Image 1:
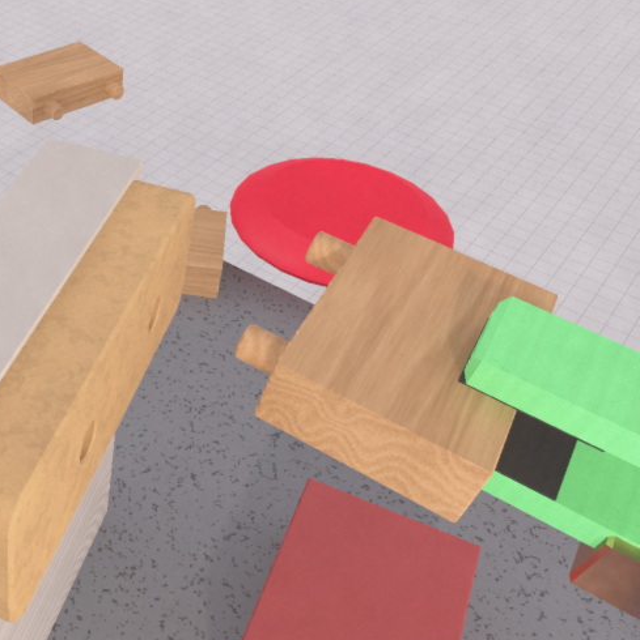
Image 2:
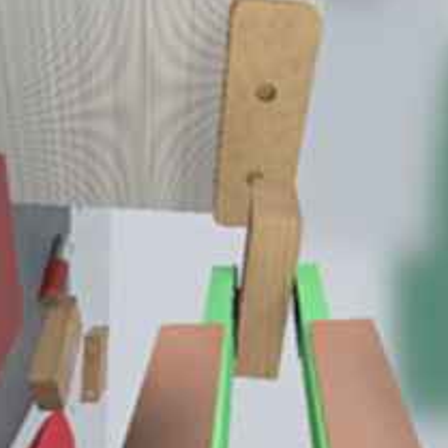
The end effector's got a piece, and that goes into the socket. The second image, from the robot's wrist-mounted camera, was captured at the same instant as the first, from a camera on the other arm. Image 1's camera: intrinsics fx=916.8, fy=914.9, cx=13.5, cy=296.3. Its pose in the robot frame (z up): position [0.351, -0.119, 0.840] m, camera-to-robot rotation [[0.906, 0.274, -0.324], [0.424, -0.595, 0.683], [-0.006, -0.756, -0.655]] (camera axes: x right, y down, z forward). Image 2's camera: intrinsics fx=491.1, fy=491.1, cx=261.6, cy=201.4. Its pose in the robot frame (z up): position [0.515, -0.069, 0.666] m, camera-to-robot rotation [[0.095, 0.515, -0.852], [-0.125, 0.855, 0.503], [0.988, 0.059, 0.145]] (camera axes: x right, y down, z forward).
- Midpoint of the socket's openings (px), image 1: x=124, y=373
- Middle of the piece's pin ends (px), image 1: x=279, y=289
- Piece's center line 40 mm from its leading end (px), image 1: x=447, y=370
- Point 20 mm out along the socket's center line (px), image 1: x=213, y=401
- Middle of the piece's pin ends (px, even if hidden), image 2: x=263, y=239
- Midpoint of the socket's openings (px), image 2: x=259, y=139
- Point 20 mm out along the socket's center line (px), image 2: x=264, y=159
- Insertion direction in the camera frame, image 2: [-0.09, -0.52, 0.85]
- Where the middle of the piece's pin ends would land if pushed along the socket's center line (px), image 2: x=258, y=209
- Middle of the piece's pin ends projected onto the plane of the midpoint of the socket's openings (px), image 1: x=177, y=262

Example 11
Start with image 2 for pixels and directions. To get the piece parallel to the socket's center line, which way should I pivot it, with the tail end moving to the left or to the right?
Right

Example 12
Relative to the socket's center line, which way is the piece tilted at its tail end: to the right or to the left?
Left

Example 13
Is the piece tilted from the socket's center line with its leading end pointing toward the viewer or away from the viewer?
Away

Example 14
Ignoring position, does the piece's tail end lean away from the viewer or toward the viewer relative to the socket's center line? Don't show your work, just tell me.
Toward

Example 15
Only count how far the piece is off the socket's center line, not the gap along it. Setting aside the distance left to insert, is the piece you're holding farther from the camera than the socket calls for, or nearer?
Farther

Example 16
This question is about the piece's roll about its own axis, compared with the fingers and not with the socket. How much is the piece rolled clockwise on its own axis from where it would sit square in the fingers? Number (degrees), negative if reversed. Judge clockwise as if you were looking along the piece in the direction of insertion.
9

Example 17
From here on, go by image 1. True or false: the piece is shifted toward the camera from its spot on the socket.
False

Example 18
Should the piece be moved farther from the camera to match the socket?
No

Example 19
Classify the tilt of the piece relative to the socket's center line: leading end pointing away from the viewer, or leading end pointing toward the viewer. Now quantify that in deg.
Away, 3°

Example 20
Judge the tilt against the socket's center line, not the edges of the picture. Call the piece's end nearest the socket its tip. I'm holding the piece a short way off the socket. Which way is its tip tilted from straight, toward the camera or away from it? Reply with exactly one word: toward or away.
away
